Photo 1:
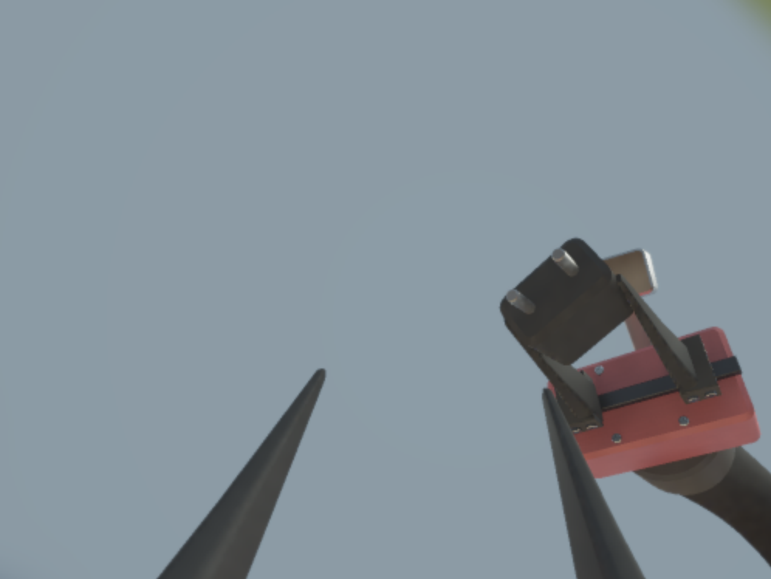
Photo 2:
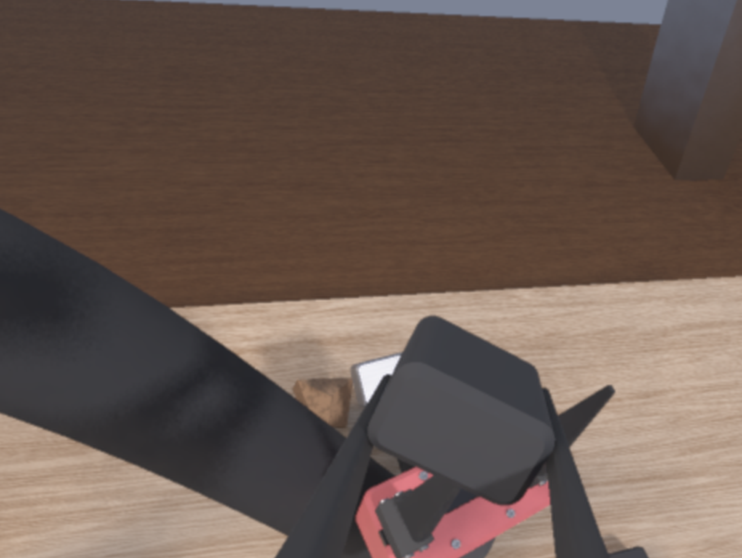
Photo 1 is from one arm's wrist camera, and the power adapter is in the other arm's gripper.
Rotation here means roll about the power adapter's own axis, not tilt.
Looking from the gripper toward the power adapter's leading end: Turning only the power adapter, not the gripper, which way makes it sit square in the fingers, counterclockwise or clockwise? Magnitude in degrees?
23° counterclockwise
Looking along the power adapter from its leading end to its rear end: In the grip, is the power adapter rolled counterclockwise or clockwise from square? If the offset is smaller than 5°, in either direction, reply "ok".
counterclockwise
